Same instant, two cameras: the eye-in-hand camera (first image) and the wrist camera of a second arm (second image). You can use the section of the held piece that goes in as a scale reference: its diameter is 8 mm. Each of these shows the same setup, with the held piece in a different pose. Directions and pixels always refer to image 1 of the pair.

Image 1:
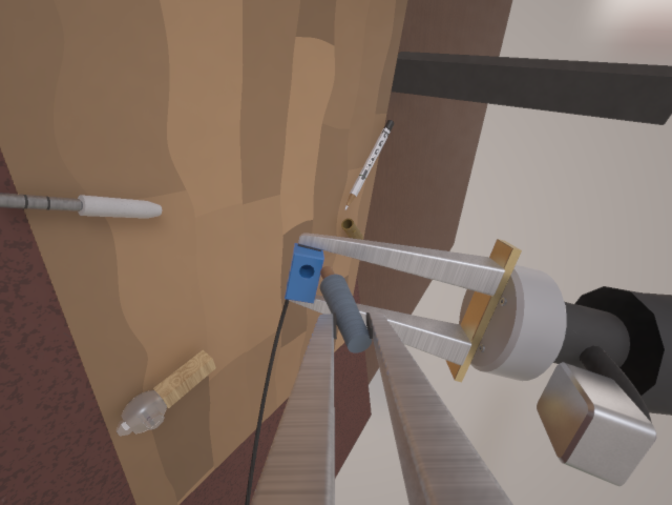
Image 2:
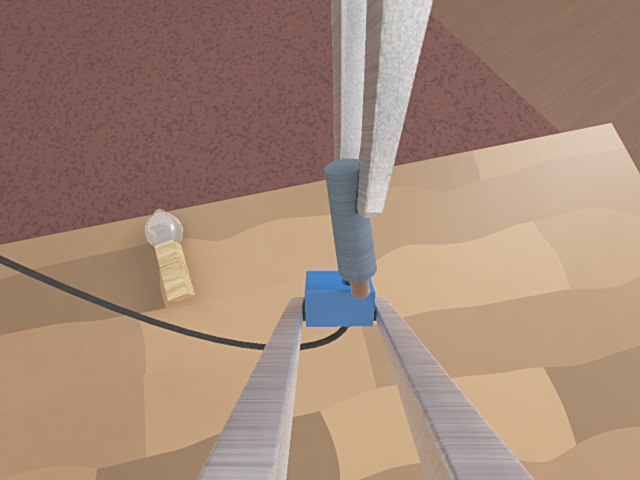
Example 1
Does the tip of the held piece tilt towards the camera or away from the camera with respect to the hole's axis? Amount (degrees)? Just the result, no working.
13.3 degrees towards
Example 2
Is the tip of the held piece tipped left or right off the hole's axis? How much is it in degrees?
10.3 degrees left
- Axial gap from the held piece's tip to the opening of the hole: 1.2 mm

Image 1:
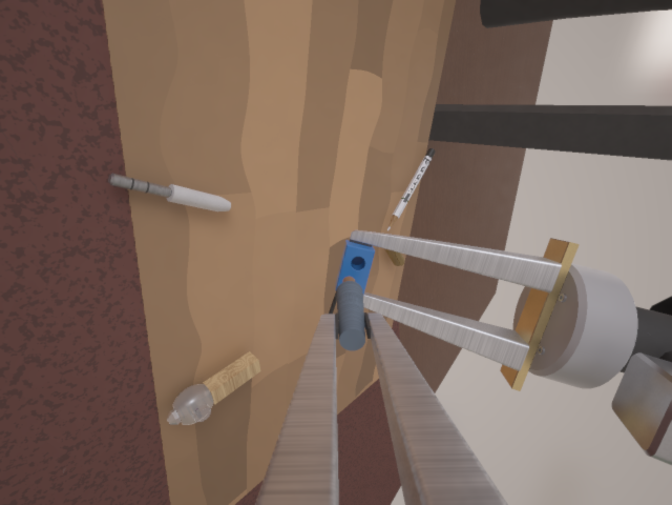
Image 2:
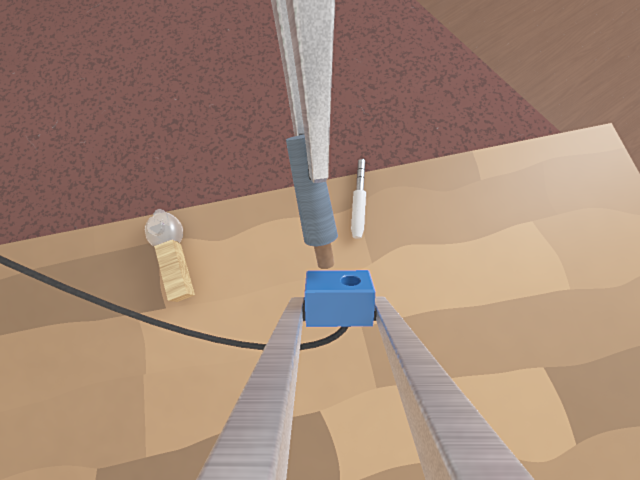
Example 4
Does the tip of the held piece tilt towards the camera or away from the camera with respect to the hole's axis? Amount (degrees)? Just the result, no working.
9.5 degrees towards
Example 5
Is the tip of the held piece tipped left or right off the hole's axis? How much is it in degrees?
1.6 degrees right
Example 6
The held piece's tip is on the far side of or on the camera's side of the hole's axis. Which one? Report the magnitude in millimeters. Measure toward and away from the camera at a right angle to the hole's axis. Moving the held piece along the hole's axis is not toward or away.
9.0 mm to the far side
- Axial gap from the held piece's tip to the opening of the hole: 6.5 mm

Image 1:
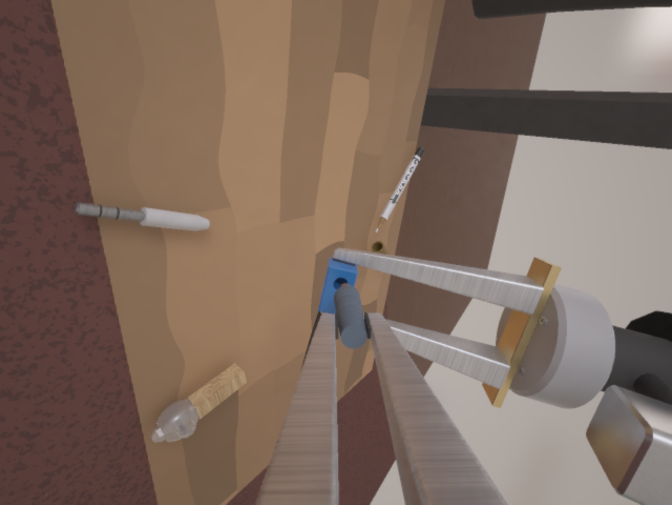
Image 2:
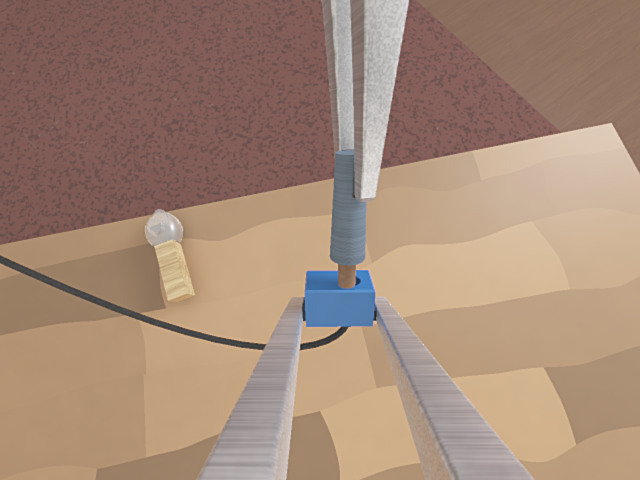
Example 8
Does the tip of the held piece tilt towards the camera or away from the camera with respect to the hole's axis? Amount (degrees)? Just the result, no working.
0.2 degrees towards
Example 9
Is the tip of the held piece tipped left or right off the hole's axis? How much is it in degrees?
1.5 degrees left
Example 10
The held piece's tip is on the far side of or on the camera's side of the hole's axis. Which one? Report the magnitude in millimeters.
3.1 mm to the far side
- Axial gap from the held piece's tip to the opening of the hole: 0.2 mm
